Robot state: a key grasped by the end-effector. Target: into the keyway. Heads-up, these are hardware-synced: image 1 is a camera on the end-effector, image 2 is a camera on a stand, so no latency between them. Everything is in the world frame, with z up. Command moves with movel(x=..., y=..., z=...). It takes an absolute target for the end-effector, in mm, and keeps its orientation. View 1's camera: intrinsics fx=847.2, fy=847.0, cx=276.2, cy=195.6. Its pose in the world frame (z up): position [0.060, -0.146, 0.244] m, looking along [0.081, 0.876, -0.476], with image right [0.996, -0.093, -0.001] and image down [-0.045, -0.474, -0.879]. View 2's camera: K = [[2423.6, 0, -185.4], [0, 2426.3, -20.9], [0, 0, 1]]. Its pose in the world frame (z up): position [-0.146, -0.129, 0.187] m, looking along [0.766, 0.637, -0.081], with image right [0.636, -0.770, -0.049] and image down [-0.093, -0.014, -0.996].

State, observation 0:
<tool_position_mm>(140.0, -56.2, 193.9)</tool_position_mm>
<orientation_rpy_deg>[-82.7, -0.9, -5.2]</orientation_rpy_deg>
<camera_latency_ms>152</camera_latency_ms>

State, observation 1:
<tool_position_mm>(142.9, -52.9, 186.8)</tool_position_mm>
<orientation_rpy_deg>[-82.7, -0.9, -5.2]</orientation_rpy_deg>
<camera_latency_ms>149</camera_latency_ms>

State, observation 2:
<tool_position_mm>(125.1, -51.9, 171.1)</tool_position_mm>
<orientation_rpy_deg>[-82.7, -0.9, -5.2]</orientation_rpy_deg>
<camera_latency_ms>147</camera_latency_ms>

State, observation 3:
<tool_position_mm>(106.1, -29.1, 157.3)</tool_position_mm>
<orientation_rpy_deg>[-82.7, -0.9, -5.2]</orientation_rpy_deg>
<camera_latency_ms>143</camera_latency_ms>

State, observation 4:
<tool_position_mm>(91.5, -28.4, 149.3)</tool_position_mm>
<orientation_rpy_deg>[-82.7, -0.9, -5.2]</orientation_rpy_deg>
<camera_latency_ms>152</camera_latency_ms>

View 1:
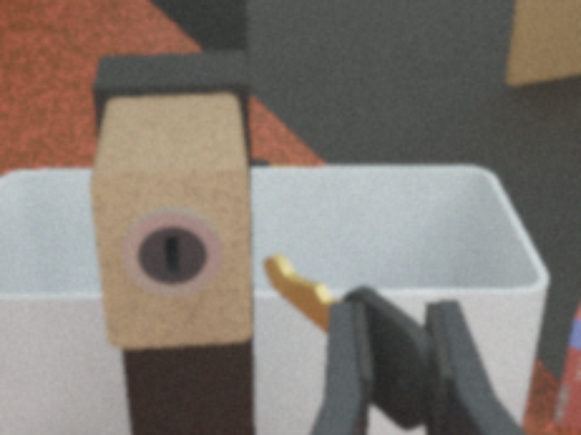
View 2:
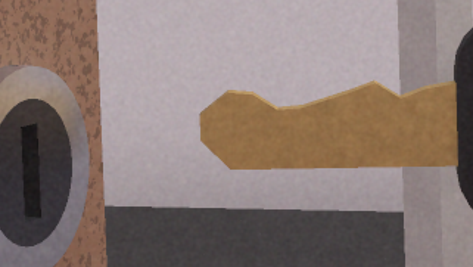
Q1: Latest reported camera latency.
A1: 152 ms
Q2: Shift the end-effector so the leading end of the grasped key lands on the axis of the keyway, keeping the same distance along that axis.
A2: movel(x=71.8, y=-28.4, z=147.0)
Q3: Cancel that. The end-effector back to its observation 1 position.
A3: movel(x=142.9, y=-52.9, z=186.8)
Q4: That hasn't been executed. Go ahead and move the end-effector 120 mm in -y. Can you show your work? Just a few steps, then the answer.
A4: Now at (91.5, -28.4, 149.3)
Move by (0.0, -120.0, 0.0)
x: 91.5 + 0.0 = 91.5
y: -28.4 - 120.0 = -148.4
z: 149.3 + 0.0 = 149.3
Answer: movel(x=91.5, y=-148.4, z=149.3)
